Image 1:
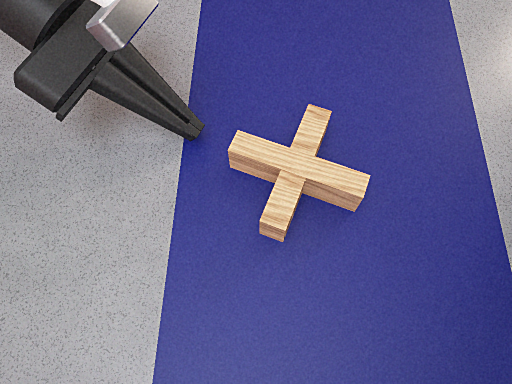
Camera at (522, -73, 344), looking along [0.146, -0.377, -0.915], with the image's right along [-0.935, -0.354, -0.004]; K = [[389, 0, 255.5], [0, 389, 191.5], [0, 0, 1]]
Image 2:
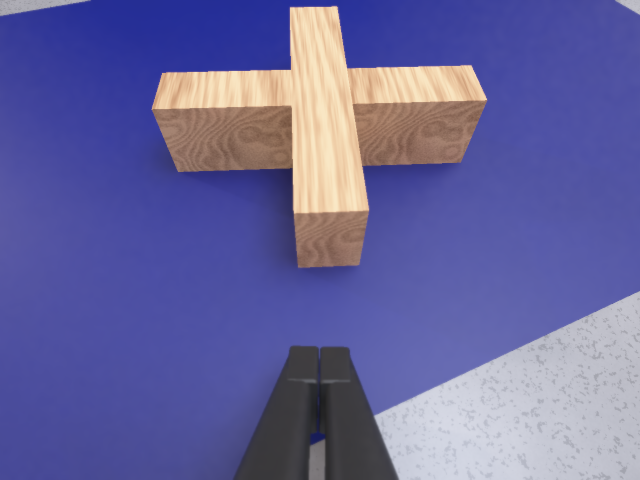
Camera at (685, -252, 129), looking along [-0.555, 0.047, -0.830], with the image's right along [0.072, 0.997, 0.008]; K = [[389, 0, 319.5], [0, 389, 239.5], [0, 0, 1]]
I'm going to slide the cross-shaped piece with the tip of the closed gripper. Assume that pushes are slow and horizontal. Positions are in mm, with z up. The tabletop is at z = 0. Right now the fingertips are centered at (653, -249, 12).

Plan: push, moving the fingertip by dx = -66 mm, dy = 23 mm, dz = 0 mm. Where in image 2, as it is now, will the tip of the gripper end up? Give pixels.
(364, 196)

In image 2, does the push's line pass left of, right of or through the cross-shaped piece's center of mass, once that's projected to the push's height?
Right of it

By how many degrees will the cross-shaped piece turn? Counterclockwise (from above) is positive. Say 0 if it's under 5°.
8

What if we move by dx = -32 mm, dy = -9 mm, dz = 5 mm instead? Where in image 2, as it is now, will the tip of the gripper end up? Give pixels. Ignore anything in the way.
(284, 269)

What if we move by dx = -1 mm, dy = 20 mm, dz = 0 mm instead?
(385, 362)
